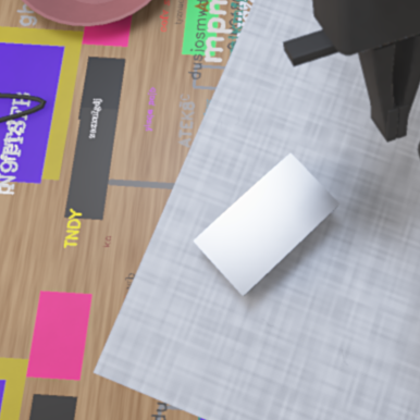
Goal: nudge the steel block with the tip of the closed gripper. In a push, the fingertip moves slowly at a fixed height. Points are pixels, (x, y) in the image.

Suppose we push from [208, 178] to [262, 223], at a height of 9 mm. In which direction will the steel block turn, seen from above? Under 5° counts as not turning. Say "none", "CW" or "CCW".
none
